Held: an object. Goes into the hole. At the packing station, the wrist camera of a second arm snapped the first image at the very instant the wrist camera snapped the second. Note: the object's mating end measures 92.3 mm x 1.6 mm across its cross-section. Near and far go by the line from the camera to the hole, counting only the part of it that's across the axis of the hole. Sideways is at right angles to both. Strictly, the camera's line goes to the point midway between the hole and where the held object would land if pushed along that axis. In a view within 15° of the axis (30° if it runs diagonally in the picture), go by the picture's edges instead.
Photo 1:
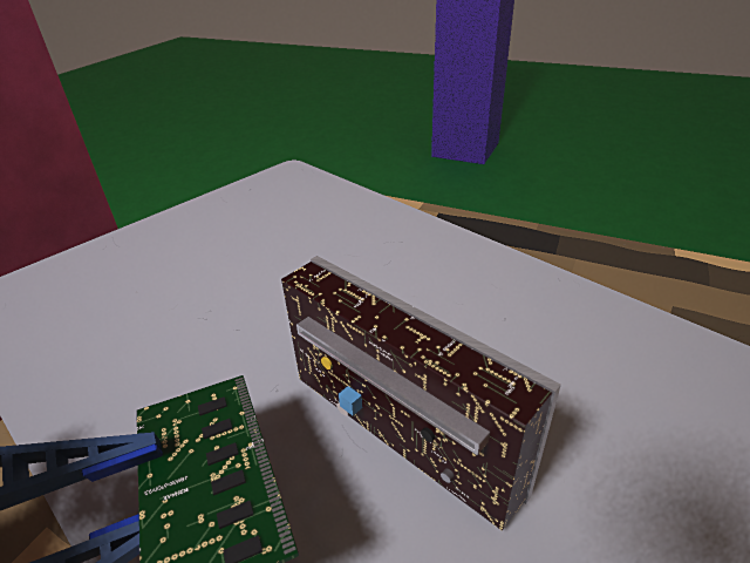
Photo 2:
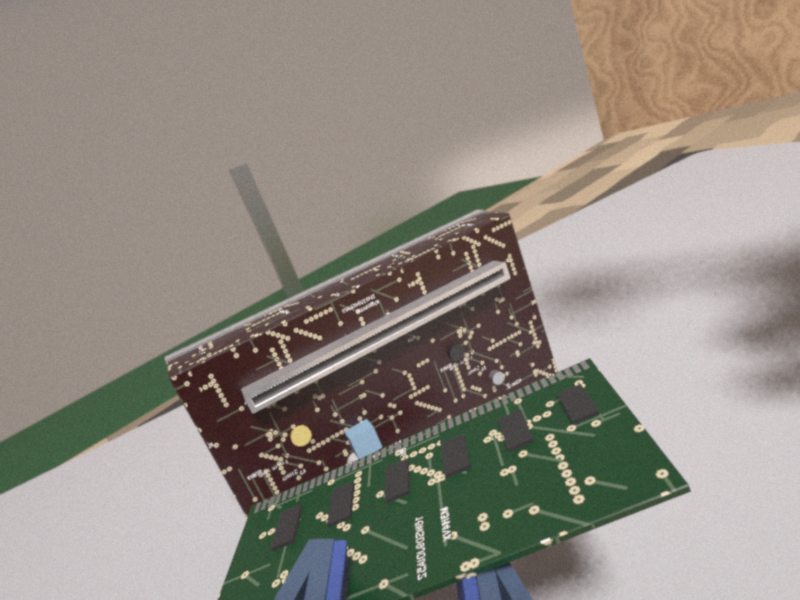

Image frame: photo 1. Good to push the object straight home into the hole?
Not yet. Swing the object's back end 19.5° down in the image and 14.2° closer to the camera, pivoting on its leading end. Twist it 6.6° clockwise, as seen from its back end. Shift the object 8 mm down in the image and 17 mm closer to the camera. Then push it straight in.

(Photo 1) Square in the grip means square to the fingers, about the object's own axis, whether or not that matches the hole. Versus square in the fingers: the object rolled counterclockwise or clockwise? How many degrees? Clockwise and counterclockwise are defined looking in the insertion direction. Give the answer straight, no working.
counterclockwise, 26.2°
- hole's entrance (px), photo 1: (375, 381)
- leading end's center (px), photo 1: (265, 448)
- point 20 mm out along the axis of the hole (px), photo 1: (340, 412)
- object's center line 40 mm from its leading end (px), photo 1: (156, 489)
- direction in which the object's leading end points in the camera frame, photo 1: [0.92, -0.27, 0.29]
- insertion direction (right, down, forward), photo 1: [0.67, -0.46, 0.57]
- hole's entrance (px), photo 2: (388, 332)
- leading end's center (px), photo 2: (413, 437)
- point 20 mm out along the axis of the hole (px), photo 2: (412, 347)
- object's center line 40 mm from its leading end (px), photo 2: (420, 565)
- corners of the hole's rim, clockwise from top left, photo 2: (254, 396), (500, 269), (502, 277), (258, 404)
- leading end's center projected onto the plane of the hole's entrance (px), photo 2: (356, 382)
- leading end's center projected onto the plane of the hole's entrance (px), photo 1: (349, 379)

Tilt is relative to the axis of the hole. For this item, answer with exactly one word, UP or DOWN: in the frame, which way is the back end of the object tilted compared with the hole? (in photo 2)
DOWN
